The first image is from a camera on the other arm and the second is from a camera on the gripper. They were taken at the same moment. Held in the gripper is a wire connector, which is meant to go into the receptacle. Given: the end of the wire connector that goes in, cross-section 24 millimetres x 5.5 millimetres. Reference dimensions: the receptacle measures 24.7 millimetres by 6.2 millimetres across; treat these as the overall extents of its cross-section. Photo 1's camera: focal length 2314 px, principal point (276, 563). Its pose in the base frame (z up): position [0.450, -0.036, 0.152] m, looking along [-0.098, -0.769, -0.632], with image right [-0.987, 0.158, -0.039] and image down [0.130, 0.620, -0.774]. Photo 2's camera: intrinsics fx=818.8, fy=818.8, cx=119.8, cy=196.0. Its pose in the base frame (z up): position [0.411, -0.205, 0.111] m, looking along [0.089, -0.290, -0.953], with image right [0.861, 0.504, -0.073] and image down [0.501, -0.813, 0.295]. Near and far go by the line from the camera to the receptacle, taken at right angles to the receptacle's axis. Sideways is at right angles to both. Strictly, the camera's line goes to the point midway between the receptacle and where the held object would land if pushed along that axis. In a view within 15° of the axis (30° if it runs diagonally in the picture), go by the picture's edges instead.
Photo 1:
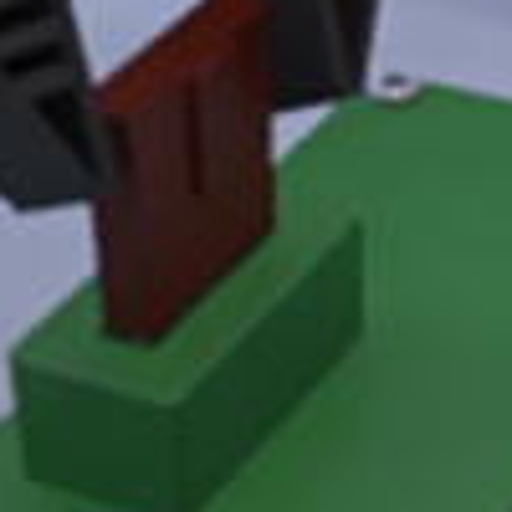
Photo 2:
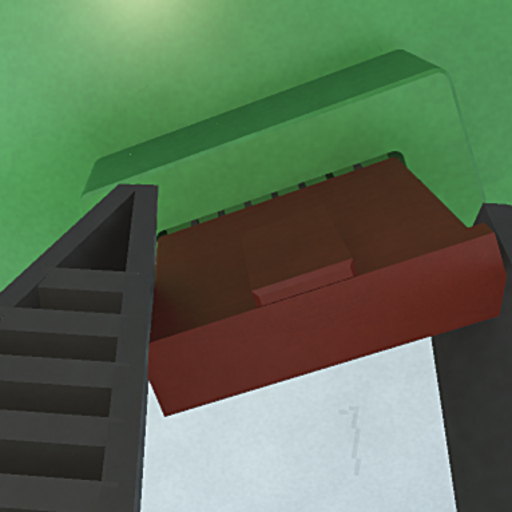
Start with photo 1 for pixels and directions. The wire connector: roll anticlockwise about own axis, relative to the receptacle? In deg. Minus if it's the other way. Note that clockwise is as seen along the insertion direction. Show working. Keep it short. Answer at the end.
Across its leading end, its midline runs from (167, 264) to (217, 278)
Matched to the receptacle, that would run from (167, 264) to (217, 278)
So it's rolled about 0°
So: 0
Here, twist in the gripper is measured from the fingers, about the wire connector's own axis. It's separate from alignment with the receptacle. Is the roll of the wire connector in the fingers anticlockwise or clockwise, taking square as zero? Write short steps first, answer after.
Across its leading end, its midline runs from (167, 264) to (217, 278)
Square in the fingers, that would run from (175, 259) to (209, 283)
So it's rolled about 24° anticlockwise
So: Anticlockwise
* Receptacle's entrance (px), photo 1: (190, 277)
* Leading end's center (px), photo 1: (192, 271)
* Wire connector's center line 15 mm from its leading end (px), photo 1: (182, 129)
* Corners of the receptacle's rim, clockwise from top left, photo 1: (92, 334), (227, 208), (283, 222), (150, 351)
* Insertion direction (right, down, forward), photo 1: [0.04, 0.77, 0.63]
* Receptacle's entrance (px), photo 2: (284, 221)
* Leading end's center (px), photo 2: (282, 222)
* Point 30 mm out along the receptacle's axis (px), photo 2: (341, 377)
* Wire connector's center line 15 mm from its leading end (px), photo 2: (304, 284)
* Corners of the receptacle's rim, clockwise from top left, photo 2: (153, 233), (401, 148), (419, 207), (175, 288)
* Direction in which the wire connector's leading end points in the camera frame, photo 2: [0.07, -0.29, 0.95]
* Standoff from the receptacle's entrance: 0.5 mm
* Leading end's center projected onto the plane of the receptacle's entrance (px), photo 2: (281, 220)
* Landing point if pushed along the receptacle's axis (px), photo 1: (192, 276)
